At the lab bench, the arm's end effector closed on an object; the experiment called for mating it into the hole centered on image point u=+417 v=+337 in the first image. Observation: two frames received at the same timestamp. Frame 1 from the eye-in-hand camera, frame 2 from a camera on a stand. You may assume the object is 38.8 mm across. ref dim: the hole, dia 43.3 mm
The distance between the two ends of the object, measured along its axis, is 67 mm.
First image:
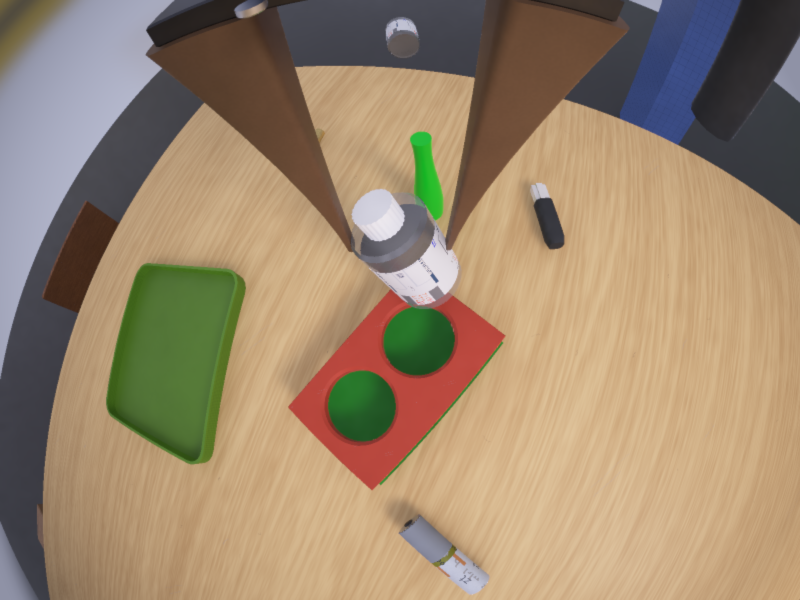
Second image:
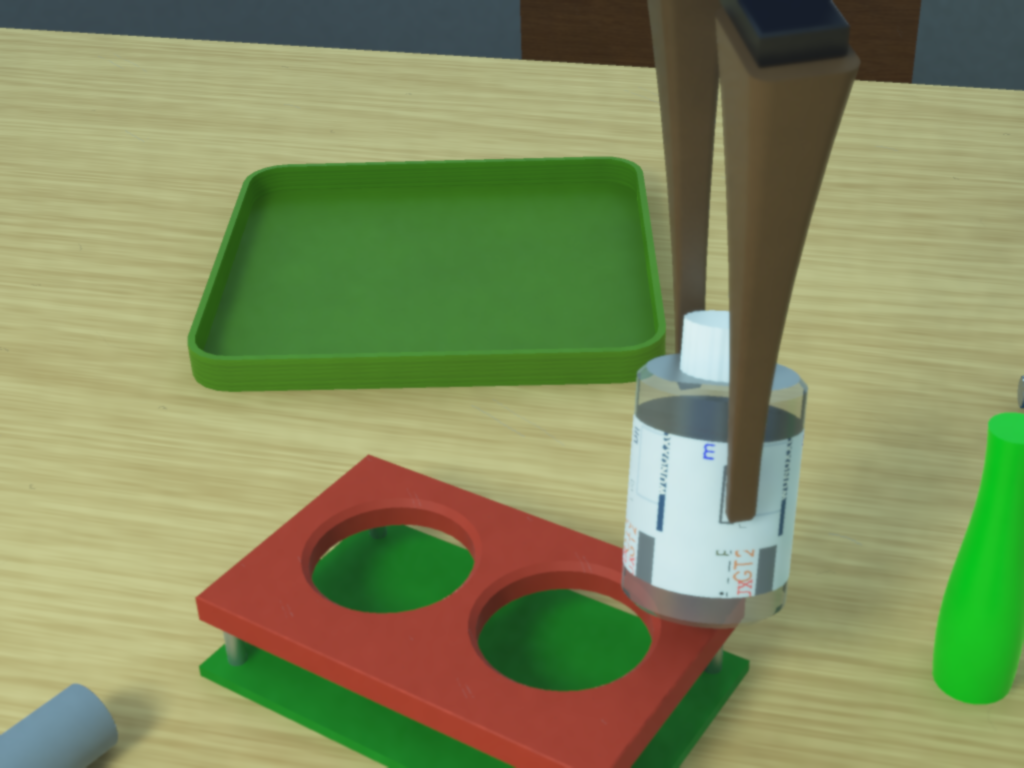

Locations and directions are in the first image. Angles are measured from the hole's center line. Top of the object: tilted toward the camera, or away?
Away

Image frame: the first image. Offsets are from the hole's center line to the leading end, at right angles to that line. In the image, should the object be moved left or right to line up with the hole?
Left

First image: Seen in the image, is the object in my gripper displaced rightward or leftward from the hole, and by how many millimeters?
Rightward, 16.3 mm

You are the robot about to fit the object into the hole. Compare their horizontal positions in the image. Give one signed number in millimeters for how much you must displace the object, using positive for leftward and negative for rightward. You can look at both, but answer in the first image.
+16.3 mm

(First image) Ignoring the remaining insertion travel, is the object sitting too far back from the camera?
Yes.

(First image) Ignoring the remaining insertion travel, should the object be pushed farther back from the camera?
No.

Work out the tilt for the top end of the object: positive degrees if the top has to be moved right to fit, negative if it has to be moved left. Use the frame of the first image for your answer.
+14.7°
